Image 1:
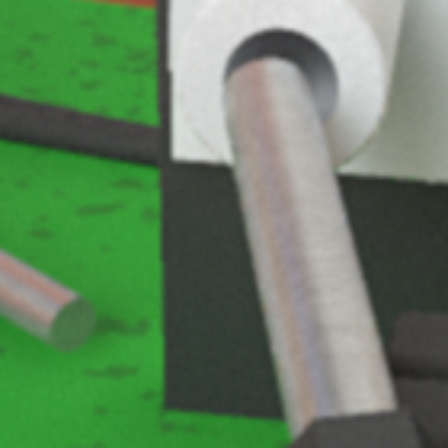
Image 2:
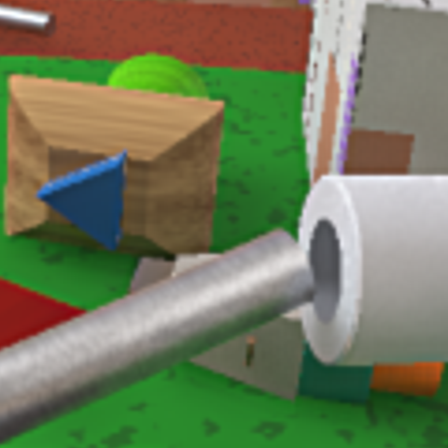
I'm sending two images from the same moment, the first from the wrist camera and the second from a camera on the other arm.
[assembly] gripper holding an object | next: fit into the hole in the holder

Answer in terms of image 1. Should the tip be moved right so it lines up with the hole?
Yes

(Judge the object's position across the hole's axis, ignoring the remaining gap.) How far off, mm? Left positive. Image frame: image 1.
0.9 mm

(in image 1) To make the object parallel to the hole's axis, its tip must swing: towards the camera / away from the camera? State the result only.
Away

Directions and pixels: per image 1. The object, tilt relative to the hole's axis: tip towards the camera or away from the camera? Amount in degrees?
10.8 degrees towards

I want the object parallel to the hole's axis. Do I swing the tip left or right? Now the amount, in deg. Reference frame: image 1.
20.5 degrees right

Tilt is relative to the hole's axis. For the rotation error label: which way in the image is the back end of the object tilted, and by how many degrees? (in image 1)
Right, 20.5°

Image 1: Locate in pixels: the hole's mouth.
[281, 85]

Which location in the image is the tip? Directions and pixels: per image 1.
[265, 97]

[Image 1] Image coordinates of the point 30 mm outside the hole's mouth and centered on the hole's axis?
[228, 237]

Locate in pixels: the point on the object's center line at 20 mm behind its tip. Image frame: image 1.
[303, 254]

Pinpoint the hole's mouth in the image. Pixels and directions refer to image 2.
[324, 270]

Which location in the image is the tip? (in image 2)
[292, 266]

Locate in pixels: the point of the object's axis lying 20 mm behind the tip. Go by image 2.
[114, 347]

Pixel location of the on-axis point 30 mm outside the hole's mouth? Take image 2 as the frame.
[21, 274]

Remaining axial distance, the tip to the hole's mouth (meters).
0.0030 m

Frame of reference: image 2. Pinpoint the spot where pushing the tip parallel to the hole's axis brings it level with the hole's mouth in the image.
[321, 266]

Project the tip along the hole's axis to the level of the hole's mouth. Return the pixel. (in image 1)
[270, 84]
